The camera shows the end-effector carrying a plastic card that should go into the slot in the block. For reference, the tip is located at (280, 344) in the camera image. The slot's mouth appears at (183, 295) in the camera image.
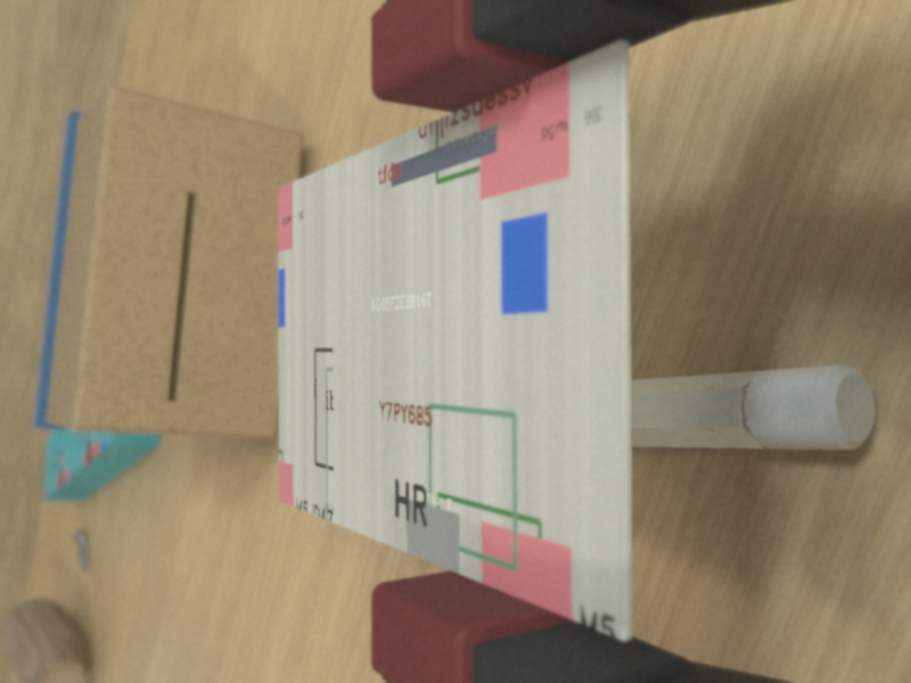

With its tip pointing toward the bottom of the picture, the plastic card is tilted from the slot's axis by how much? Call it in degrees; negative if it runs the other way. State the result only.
0
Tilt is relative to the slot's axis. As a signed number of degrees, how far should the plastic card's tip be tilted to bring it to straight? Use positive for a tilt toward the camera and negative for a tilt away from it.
+2°
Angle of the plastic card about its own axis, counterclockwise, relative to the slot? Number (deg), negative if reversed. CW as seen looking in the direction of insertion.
6
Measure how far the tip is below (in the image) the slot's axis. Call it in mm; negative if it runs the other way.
12.6
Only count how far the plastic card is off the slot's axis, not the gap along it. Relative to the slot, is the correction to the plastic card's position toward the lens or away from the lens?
Away from the lens
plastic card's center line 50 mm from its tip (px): (426, 342)
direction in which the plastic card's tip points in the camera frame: [-0.53, 0.01, 0.85]
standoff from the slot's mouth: 87.4 mm
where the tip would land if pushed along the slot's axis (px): (147, 349)
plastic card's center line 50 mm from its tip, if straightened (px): (436, 337)
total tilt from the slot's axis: 2 degrees
